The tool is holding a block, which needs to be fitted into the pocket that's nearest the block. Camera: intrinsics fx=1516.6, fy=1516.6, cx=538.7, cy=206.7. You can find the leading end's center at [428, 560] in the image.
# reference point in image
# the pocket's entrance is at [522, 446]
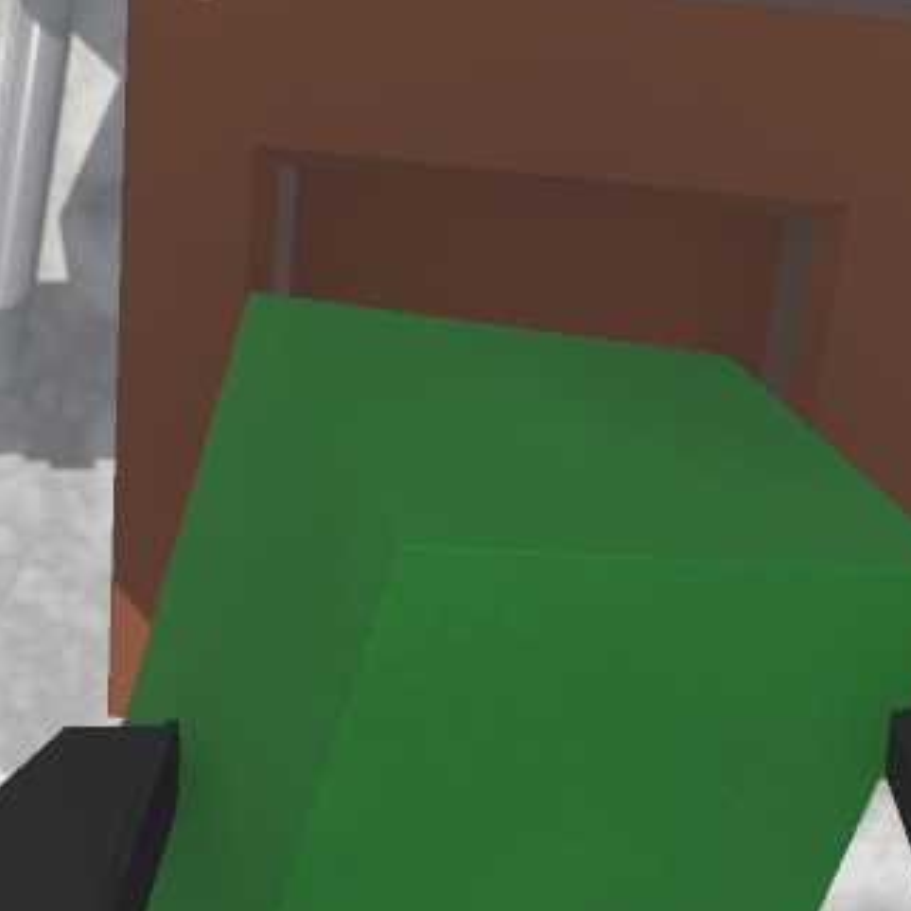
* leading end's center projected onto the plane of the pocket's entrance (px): [438, 467]
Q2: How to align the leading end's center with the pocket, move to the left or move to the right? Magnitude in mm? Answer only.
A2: right, 7.3 mm
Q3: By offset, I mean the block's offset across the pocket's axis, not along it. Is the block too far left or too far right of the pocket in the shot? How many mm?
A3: Left, 7.3 mm
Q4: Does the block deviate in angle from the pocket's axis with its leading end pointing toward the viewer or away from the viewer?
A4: toward
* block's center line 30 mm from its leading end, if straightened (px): [401, 827]
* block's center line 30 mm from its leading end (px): [600, 838]
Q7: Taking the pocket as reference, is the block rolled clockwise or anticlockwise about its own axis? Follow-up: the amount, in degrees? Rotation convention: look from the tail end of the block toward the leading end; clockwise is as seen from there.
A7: clockwise, 12.5°
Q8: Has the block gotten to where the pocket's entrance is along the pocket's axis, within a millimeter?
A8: no
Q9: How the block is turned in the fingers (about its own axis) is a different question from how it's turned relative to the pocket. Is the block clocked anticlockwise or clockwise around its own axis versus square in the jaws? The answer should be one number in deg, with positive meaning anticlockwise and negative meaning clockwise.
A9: -21.1
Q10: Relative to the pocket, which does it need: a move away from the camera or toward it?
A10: toward
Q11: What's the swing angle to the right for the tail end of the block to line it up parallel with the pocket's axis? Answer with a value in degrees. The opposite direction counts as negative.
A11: -23.8
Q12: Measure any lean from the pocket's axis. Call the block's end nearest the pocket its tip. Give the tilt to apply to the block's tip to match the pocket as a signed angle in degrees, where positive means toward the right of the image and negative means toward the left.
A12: +23.8°
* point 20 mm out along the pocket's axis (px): [524, 568]
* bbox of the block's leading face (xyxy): [103, 290, 727, 782]
